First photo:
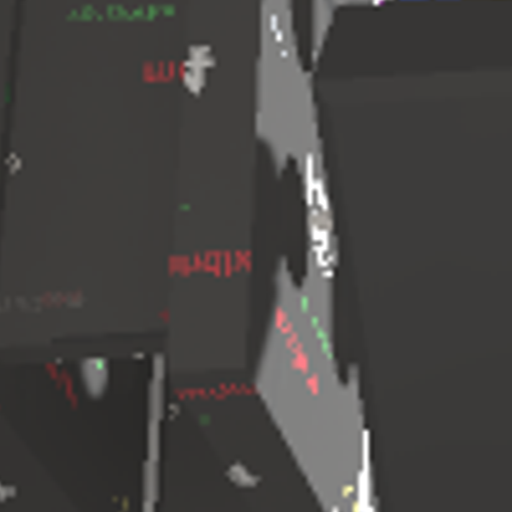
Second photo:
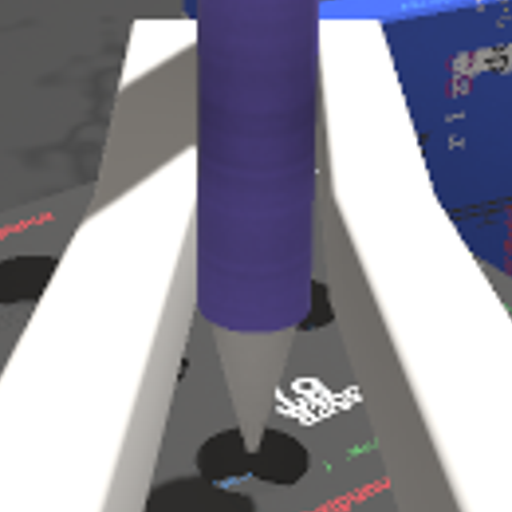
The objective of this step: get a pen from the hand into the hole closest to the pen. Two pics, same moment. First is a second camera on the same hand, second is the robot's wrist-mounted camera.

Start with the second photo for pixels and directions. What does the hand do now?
It's lined up and straight, so slide it straight in.

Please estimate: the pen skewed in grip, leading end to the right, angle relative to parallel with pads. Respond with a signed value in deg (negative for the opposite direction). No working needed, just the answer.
0

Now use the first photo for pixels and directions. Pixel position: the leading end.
(310, 221)

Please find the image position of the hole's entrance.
(294, 222)

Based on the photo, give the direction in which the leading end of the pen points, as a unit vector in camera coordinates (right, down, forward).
[-1.00, 0.06, 0.03]

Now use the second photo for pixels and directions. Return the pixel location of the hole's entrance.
(252, 459)

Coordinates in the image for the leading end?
(252, 449)

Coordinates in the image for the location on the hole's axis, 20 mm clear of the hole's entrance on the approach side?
(254, 263)

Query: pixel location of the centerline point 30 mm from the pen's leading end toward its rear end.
(256, 146)

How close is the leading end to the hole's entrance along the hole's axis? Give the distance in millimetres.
1.2 mm

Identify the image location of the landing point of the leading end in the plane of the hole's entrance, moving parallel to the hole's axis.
(251, 460)

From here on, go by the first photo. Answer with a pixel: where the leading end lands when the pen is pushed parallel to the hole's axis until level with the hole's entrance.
(294, 222)
